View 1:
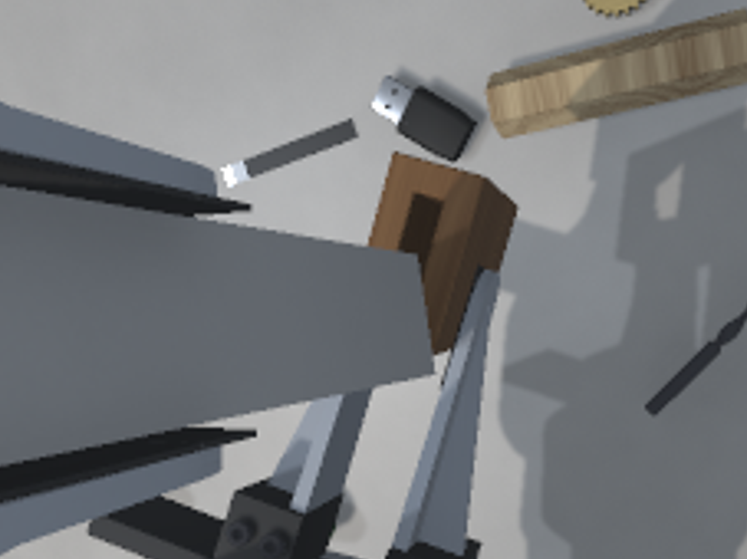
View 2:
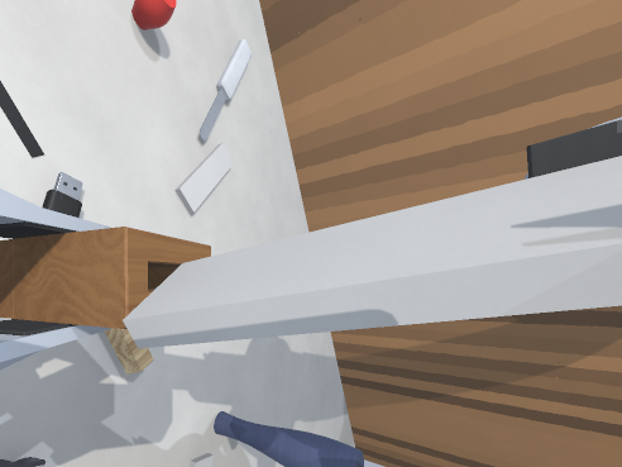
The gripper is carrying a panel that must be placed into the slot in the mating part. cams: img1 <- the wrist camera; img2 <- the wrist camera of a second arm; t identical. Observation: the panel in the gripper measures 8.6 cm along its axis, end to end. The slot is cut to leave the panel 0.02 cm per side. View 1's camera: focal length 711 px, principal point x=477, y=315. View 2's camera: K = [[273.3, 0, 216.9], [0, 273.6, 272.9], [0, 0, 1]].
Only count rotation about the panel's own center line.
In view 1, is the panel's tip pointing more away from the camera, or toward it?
away

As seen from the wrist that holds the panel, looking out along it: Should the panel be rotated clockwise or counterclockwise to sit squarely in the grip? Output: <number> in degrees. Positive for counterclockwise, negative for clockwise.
-8

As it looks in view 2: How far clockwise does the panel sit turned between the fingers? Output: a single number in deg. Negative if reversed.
-8

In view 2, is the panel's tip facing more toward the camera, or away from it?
away
